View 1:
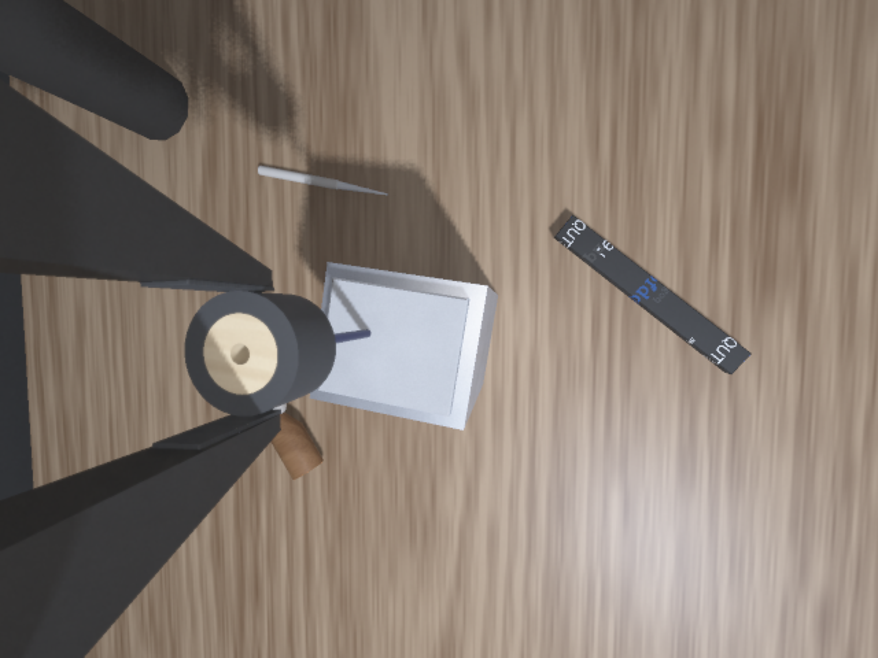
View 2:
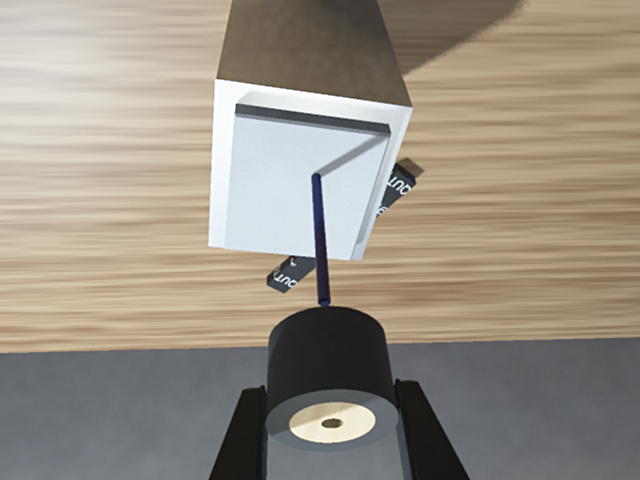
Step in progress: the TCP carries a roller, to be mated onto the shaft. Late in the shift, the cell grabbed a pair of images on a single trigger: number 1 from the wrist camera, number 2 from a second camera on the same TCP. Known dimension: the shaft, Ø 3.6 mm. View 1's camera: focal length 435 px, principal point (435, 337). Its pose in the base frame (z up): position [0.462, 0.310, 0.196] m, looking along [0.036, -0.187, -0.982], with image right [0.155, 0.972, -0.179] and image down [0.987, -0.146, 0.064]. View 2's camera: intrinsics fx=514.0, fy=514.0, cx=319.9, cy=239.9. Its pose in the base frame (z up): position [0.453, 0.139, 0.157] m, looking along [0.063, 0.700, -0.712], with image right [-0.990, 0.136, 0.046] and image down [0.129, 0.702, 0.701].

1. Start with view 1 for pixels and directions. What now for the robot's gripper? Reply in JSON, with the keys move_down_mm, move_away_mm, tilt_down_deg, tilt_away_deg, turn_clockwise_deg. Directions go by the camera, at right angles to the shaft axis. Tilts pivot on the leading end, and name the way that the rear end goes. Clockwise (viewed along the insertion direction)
{"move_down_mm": 0.0, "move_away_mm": 0.0, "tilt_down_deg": 0, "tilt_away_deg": 0, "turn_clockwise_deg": 0}
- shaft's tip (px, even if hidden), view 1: (307, 343)
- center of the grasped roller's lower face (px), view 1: (288, 346)
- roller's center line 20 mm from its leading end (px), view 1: (244, 353)
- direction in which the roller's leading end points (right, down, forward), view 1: [0.18, -0.06, 0.98]
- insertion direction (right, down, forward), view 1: [0.18, -0.06, 0.98]
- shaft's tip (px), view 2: (324, 304)
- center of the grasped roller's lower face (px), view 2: (326, 340)
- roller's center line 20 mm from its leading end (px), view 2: (331, 415)
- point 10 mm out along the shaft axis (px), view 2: (326, 335)
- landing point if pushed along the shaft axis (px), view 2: (324, 304)
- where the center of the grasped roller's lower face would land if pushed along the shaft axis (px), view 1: (307, 343)
